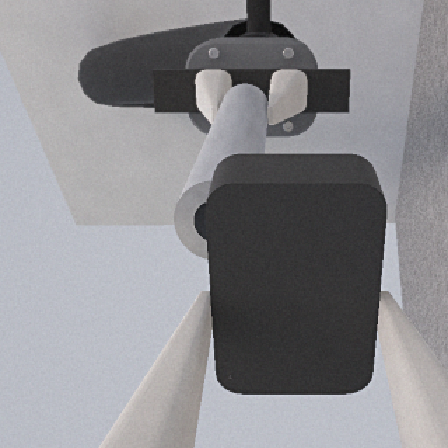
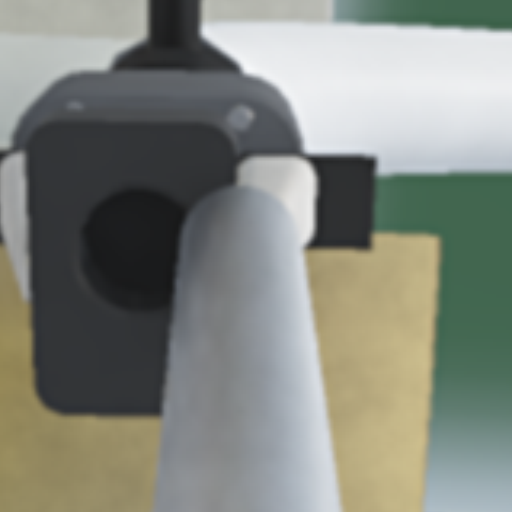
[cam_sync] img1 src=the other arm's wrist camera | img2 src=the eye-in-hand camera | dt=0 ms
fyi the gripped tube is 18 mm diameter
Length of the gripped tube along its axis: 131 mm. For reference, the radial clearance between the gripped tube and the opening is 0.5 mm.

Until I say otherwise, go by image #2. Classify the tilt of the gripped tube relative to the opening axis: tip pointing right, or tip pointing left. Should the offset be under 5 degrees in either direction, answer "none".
none
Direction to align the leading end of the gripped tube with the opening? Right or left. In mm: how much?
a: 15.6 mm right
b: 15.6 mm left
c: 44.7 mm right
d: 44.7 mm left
b
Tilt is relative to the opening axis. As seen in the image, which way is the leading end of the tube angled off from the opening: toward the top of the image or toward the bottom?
top
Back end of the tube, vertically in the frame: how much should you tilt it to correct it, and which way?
4°, up
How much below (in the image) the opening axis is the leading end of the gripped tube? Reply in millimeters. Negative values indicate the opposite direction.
-2.3
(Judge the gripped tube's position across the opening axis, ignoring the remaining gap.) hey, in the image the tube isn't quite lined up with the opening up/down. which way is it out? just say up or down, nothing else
up
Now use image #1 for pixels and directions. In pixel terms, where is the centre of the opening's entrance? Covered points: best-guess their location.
(288, 245)
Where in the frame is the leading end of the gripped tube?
(215, 221)
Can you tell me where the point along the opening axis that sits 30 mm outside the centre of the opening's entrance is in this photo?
(287, 192)
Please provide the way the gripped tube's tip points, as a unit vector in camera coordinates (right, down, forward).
[0.00, 0.47, -0.89]
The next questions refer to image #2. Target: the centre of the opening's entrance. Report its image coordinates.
(139, 253)
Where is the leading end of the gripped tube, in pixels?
(240, 246)
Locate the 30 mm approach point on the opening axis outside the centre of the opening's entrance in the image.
(127, 298)
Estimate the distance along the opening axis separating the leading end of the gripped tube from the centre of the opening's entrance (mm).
6.5
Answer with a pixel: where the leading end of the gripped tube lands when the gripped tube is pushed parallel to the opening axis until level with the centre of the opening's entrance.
(240, 237)
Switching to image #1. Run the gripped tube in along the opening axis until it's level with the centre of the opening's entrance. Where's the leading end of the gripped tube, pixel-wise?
(213, 234)
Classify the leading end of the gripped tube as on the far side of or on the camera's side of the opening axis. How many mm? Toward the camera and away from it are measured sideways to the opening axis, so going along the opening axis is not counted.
0.8 mm to the camera's side
